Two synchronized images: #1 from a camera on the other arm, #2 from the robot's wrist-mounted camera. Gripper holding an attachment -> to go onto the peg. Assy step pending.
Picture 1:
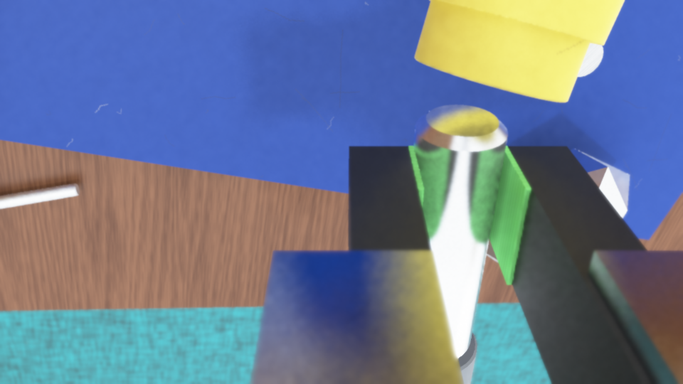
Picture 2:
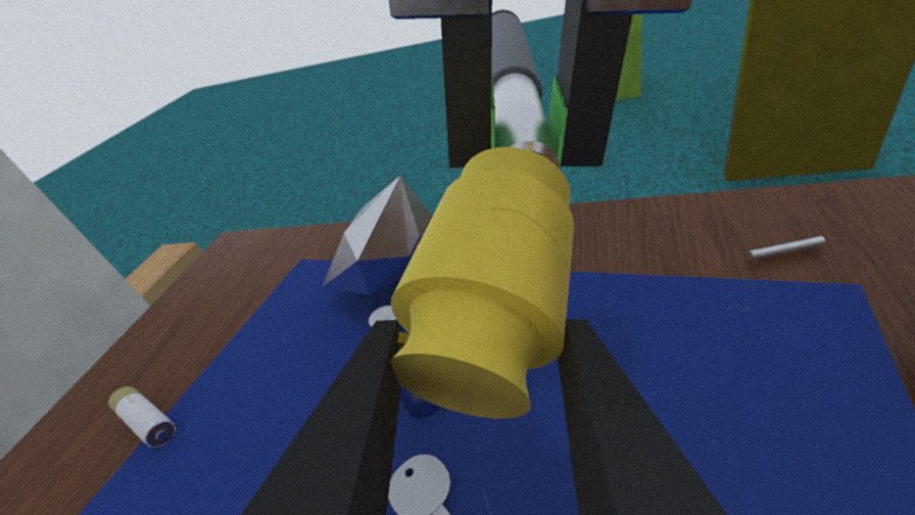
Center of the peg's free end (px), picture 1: [462, 119]
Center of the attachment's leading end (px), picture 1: [489, 79]
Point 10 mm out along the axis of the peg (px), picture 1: [468, 72]
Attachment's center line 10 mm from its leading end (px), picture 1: [506, 26]
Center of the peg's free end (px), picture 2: [527, 174]
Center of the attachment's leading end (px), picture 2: [514, 191]
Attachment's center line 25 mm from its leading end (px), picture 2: [493, 264]
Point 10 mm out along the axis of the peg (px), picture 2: [530, 192]
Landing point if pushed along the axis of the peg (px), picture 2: [512, 175]
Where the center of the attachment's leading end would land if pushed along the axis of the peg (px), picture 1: [483, 119]

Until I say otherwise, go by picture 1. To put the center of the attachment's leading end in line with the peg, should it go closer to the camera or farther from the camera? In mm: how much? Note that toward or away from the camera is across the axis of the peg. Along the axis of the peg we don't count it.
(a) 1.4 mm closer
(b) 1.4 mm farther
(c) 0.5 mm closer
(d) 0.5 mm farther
a

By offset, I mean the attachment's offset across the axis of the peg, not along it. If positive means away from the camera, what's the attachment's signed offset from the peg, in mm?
+1.4 mm

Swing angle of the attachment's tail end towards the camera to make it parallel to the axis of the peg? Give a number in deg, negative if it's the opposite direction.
+17

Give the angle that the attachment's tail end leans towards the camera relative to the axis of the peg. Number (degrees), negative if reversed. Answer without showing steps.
-17

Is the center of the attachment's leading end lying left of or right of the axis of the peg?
Right

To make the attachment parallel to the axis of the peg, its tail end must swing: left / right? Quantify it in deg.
10° left

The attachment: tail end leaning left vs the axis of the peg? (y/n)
No

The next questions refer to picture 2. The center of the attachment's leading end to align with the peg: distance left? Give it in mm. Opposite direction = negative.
-4.2

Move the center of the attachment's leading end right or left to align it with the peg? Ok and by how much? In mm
4.2 mm right

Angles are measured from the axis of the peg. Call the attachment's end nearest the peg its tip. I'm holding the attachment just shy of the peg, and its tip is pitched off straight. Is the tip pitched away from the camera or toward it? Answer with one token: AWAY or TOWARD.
TOWARD

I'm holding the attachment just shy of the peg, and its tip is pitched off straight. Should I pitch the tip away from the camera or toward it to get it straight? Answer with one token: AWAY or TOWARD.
AWAY
